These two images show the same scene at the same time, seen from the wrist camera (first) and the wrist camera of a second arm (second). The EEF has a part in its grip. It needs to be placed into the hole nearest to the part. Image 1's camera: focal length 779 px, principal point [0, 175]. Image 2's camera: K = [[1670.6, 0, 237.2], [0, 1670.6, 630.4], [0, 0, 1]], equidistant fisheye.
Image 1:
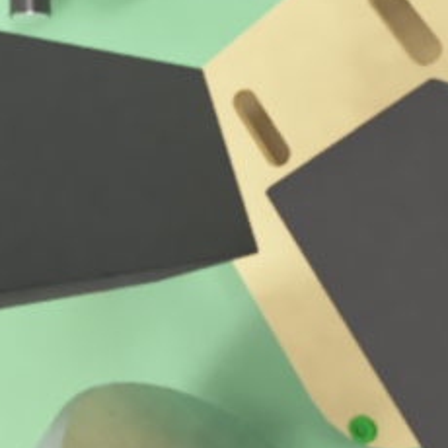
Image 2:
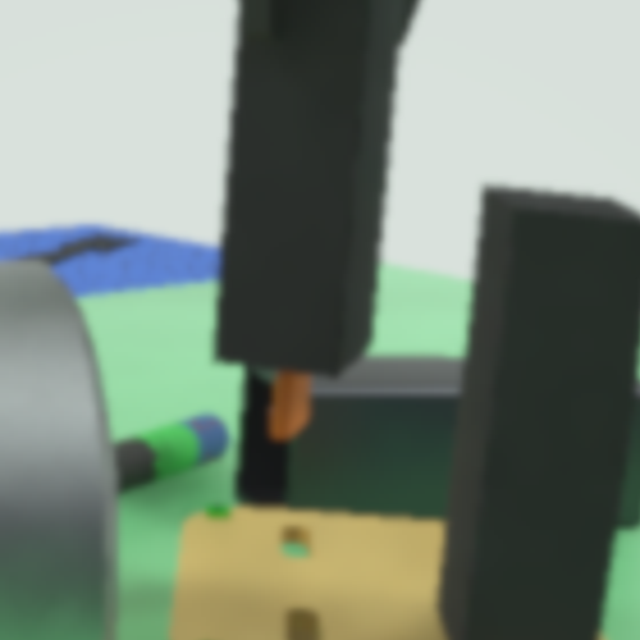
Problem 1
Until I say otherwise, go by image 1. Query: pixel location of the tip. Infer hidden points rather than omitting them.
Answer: [215, 177]
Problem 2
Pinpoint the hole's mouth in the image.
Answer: [260, 127]
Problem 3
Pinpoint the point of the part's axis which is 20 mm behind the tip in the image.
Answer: [144, 177]
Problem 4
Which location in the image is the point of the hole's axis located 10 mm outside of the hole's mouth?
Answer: [233, 124]
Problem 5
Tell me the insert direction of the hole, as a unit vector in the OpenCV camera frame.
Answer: [0.70, 0.00, 0.71]
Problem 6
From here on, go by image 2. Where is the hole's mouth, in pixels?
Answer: [296, 541]
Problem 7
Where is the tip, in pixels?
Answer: [289, 427]
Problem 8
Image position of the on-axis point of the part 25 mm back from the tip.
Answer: [303, 262]
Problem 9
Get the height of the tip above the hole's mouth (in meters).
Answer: 0.020
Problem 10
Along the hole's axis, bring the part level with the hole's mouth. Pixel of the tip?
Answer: [278, 557]
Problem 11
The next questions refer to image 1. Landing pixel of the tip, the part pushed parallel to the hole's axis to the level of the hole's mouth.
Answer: [273, 177]
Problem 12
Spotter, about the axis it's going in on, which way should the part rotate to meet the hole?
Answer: Counterclockwise
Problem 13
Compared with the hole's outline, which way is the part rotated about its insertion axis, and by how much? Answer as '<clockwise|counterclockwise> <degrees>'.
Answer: clockwise 15
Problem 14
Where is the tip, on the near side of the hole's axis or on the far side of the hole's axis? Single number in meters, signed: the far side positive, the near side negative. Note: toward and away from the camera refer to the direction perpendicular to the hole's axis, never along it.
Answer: -0.003
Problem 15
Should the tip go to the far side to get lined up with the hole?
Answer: Yes
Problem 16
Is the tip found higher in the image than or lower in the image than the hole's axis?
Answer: Lower
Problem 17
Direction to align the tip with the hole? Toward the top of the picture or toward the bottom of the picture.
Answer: Up
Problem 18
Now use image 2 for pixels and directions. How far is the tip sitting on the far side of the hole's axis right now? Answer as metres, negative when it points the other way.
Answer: -0.009
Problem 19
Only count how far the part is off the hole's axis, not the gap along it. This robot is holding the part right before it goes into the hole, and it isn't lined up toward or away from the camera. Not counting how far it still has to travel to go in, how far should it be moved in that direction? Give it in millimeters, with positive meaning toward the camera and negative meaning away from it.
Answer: -9 mm
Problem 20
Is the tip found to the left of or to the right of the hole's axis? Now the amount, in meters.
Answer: 0.002 m left
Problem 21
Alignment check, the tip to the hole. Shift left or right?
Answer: Right
